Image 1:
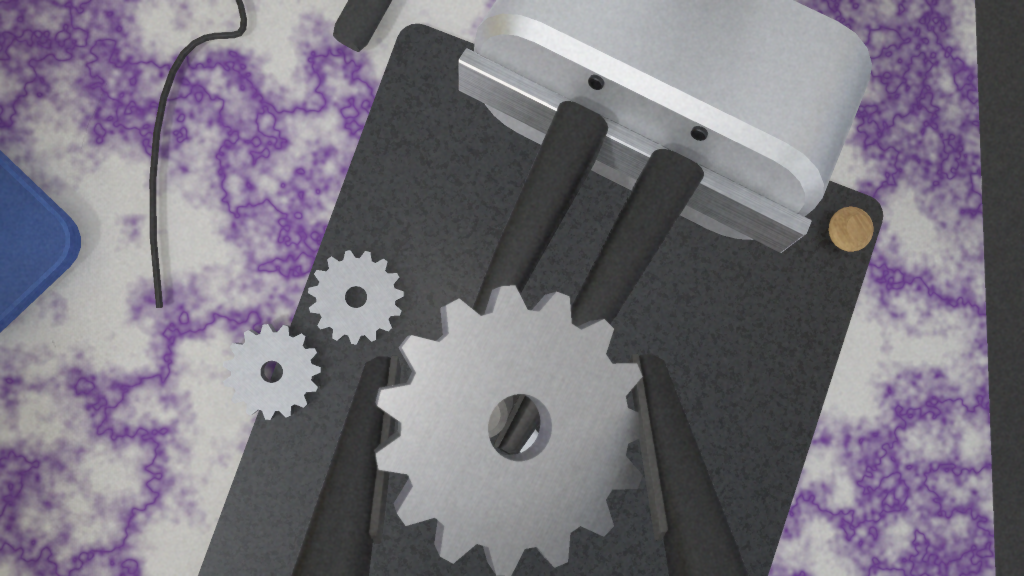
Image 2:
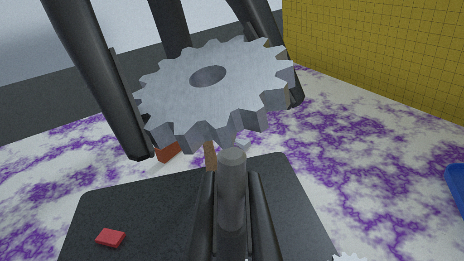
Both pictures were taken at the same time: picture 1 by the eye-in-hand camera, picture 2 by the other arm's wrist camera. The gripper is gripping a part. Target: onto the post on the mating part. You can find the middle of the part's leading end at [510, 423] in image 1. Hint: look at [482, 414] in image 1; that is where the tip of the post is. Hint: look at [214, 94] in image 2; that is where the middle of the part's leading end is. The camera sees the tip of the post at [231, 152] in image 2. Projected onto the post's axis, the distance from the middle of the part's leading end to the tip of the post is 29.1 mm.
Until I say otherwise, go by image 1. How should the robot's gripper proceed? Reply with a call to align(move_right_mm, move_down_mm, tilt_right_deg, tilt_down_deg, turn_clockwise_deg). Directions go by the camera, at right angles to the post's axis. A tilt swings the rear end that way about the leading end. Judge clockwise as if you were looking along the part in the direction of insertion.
align(-8.1, 1.2, -17, 0, 0)
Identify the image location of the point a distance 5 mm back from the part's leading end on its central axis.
[516, 425]
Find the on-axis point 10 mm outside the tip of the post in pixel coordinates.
[479, 418]
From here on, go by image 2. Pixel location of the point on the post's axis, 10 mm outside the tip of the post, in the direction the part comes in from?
[232, 132]
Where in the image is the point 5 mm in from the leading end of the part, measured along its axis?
[209, 82]
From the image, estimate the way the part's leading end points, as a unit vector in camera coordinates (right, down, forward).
[0.24, 0.72, 0.65]
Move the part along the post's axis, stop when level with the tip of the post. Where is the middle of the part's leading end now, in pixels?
[215, 160]
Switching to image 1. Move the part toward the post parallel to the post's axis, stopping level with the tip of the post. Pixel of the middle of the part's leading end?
[514, 409]
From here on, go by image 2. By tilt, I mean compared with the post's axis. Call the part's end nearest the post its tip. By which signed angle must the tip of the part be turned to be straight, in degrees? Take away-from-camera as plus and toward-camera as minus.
-7.9°
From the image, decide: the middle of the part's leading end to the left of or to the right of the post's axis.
Left
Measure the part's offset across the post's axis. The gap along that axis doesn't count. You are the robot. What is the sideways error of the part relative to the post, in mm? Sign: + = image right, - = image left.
-6.6 mm
